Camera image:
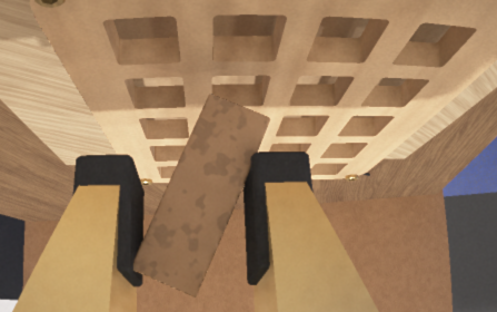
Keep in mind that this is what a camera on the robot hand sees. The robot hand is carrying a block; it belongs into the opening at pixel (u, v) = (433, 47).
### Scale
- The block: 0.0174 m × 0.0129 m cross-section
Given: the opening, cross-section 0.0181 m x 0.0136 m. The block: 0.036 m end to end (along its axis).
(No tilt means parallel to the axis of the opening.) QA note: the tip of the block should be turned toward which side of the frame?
Left
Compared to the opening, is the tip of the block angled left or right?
Right.
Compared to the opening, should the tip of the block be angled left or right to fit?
Left.
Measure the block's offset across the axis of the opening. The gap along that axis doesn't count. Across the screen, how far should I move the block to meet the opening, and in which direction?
43.9 mm to the right
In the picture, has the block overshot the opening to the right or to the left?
It has overshot to the left.
